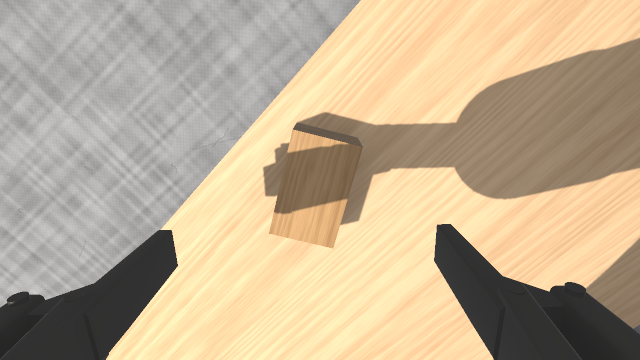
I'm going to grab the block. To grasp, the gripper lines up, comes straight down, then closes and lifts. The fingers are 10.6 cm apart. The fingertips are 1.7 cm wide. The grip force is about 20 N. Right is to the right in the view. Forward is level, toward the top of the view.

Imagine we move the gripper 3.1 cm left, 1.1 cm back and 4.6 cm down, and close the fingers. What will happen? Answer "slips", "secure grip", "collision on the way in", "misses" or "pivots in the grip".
slips

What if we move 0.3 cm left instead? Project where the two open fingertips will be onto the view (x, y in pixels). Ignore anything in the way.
(168, 248) and (428, 243)

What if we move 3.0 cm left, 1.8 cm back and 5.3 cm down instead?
(166, 230) and (350, 226)

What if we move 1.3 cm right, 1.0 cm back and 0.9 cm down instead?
(216, 259) and (456, 254)

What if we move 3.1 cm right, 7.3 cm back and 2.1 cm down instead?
(267, 352) and (467, 349)

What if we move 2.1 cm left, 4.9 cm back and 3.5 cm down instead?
(176, 296) and (367, 292)

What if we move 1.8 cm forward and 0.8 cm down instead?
(178, 201) and (433, 195)
